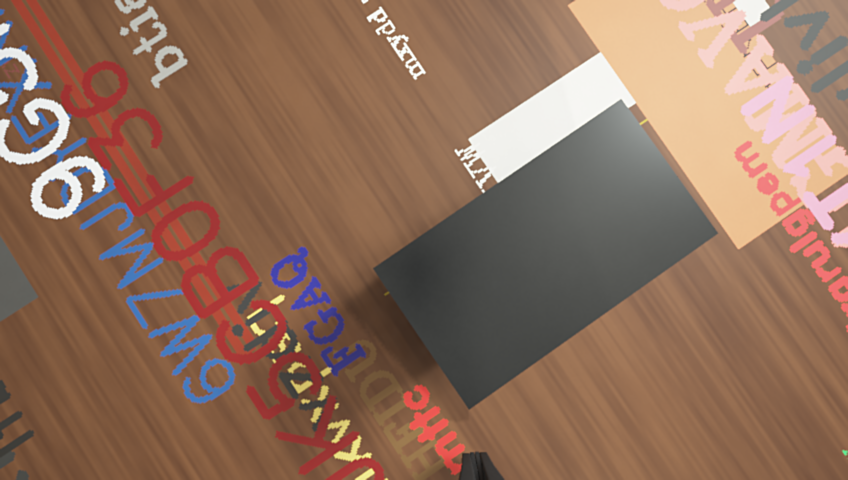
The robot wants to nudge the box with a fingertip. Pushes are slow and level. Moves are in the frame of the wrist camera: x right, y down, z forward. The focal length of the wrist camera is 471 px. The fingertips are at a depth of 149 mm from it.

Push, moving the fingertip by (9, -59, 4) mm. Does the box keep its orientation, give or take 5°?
No

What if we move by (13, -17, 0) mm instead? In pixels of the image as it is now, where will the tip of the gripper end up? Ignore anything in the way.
(514, 404)
